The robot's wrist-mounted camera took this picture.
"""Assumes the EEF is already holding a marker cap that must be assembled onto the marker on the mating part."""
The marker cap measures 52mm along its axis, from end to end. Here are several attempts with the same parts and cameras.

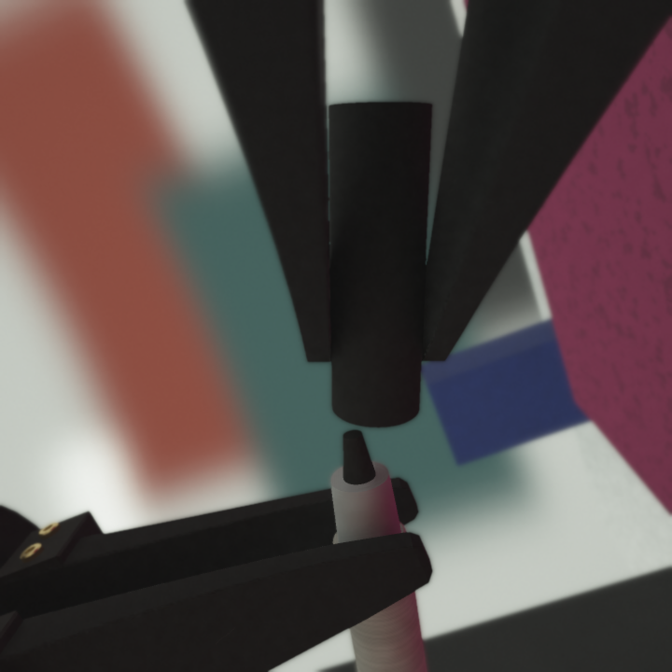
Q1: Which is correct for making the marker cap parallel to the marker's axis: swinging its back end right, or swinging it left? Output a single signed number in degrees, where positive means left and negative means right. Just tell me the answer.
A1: 9

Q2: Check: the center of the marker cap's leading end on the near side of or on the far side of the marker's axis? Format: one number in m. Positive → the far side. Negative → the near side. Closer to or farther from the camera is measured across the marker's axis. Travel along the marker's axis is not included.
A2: 0.0028
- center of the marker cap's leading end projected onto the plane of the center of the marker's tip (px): x=377, y=423
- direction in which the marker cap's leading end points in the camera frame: [0.01, 0.95, 0.32]

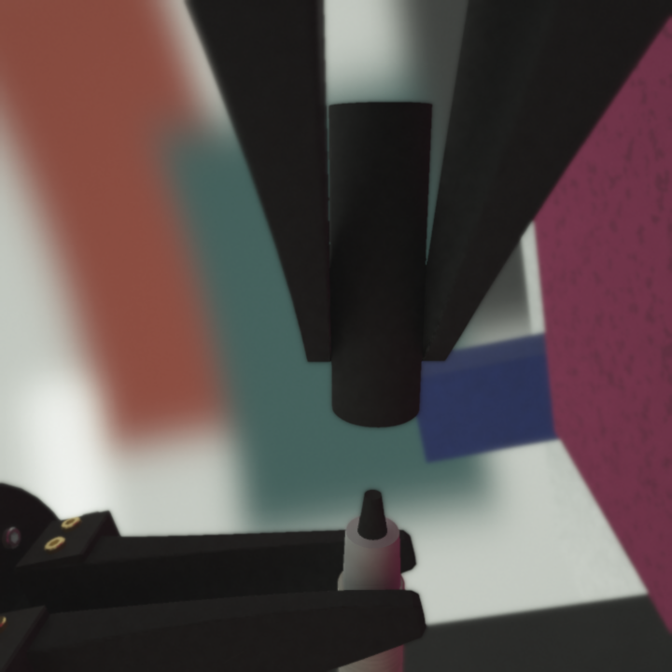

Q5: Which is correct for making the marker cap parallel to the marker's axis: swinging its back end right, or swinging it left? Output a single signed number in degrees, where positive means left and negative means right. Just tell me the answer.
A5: 0

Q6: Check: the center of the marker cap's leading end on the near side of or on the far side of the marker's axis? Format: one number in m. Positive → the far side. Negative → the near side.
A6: -0.0025
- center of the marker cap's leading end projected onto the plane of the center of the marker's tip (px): x=374, y=501
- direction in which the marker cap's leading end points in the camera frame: [0.01, 0.95, 0.32]

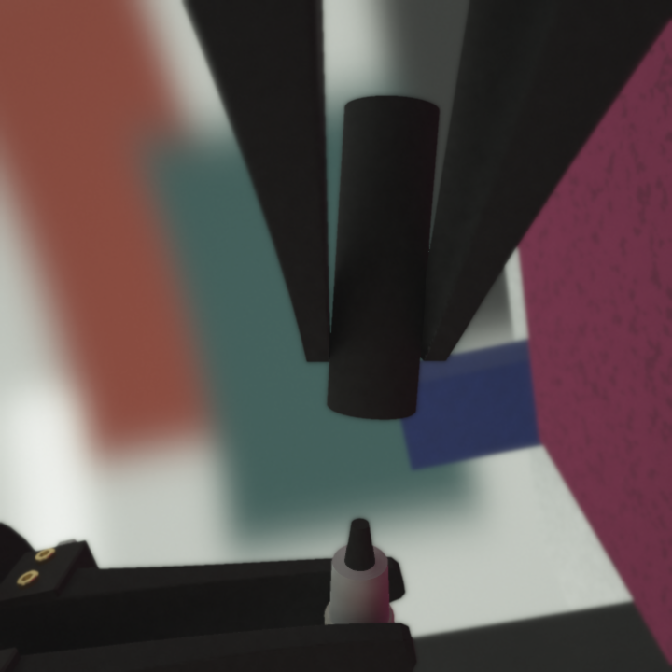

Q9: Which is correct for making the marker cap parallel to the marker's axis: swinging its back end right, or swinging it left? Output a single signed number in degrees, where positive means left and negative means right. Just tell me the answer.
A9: 3

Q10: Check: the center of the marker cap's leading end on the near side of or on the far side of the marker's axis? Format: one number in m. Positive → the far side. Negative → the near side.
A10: 0.0002
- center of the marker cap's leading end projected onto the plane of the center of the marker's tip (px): x=369, y=523
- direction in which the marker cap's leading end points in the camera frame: [-0.06, 0.99, 0.12]

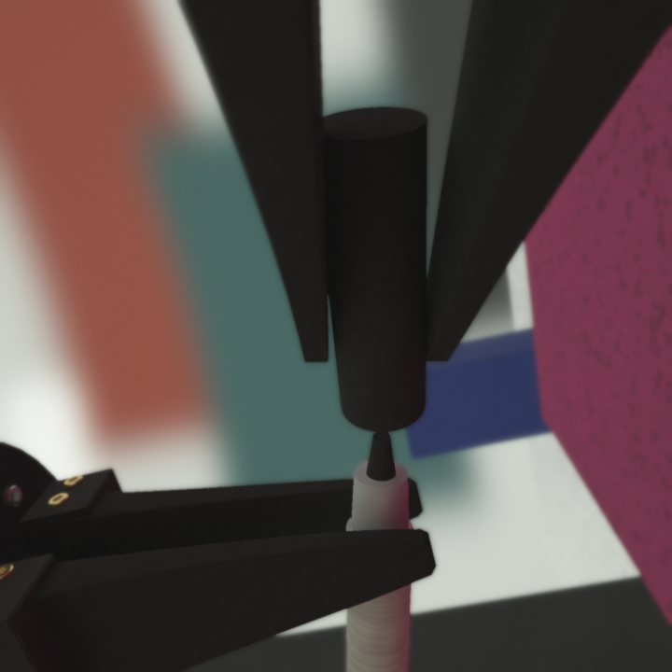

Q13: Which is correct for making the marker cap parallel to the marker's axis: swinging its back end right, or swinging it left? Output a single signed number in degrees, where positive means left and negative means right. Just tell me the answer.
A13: -3

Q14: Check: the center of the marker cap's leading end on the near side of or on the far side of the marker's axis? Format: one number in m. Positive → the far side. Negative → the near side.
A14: -0.0038
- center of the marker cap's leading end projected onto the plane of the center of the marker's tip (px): x=382, y=444
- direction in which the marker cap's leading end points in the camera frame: [0.09, 0.82, 0.57]

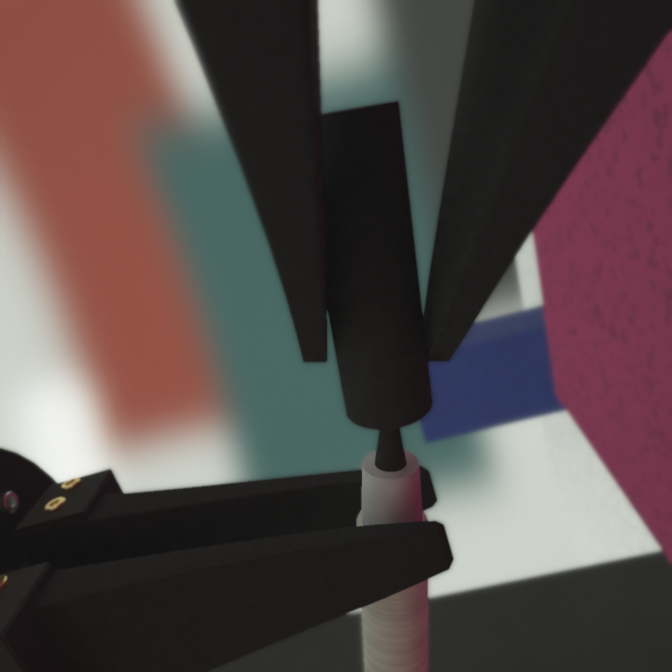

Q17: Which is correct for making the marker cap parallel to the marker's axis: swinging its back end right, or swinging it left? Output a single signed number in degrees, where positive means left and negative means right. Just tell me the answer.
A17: -6

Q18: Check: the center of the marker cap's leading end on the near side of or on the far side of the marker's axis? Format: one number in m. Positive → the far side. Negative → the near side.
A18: -0.0003
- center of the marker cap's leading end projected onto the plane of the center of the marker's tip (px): x=389, y=424
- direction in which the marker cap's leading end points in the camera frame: [0.16, 0.91, 0.38]

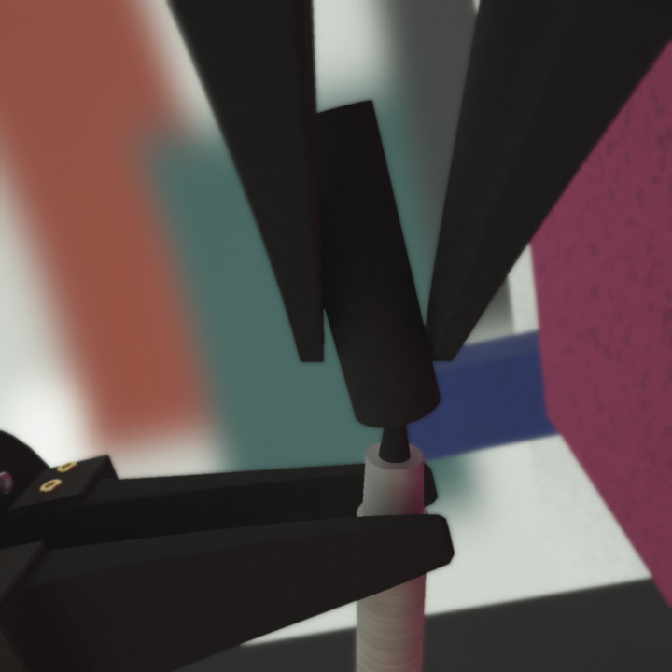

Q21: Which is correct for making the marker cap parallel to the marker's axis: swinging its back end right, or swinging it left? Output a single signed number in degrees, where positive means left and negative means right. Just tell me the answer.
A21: -14

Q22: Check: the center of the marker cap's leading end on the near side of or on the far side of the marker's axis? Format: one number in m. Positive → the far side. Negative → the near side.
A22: -0.0016
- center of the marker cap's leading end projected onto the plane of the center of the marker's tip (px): x=397, y=418
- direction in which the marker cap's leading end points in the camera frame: [0.26, 0.92, 0.30]

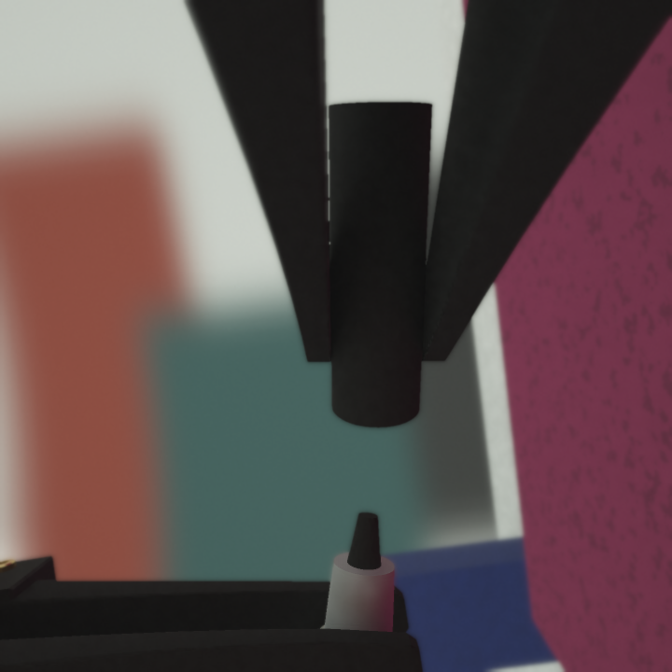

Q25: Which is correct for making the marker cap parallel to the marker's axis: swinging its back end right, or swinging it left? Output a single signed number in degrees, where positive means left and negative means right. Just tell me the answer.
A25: -4

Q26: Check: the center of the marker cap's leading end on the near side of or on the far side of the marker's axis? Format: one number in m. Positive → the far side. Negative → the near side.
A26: 0.0027
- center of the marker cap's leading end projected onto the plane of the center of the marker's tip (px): x=366, y=510
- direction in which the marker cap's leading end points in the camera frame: [0.01, 0.95, 0.32]

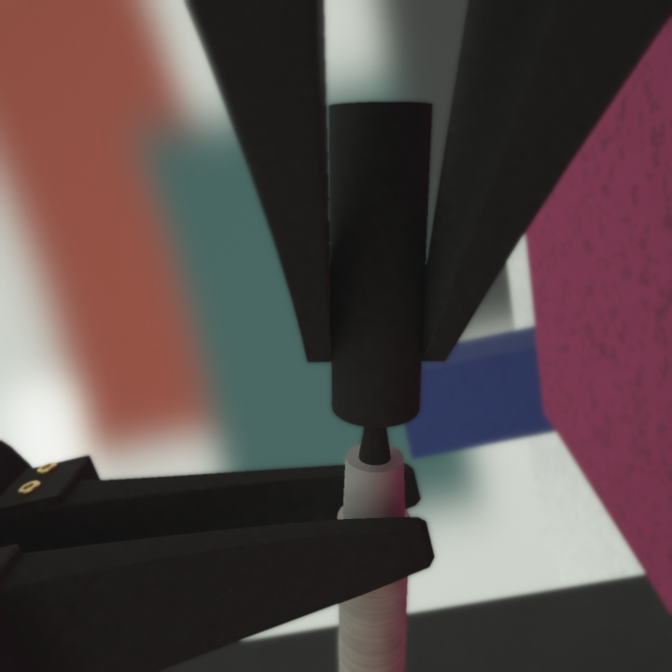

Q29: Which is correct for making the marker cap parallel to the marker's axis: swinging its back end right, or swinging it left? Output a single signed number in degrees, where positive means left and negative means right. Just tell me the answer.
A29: 0

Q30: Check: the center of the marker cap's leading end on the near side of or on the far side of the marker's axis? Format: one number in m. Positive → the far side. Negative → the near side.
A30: 0.0000
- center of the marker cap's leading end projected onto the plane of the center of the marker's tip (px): x=375, y=415
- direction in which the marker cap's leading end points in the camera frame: [0.01, 0.95, 0.32]
